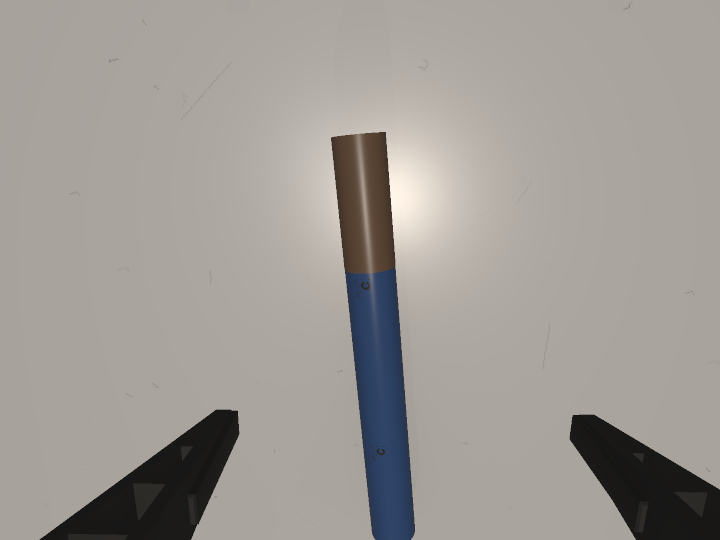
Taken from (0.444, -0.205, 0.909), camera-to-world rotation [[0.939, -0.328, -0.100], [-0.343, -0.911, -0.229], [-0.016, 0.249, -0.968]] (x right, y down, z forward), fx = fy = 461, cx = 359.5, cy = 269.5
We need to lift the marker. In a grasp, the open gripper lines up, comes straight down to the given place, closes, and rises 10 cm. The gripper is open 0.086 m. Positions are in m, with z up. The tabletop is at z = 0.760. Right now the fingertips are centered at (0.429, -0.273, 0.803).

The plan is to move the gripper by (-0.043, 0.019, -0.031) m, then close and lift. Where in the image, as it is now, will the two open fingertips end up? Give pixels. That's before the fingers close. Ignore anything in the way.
(121, 358) and (384, 361)

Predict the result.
A finger hits the marker on the way in.

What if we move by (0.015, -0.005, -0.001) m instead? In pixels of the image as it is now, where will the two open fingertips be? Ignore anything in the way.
(300, 417) and (629, 421)

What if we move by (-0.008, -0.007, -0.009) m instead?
(230, 432) and (534, 436)

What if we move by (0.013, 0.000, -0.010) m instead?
(291, 387) and (600, 391)

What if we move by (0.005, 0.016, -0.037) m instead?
(265, 312) and (526, 315)

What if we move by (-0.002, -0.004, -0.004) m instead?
(243, 426) and (561, 431)

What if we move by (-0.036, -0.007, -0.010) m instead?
(147, 459) and (440, 463)
